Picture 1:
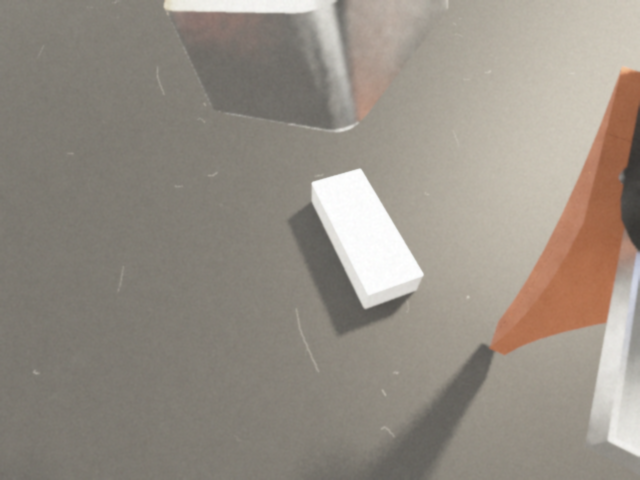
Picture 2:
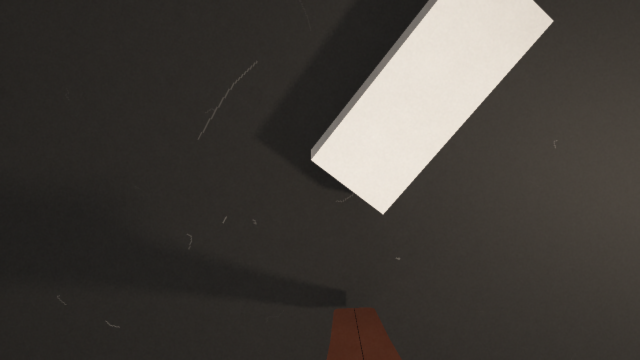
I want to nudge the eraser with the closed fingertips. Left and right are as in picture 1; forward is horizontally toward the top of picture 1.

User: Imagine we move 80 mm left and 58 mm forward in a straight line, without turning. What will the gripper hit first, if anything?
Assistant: The eraser
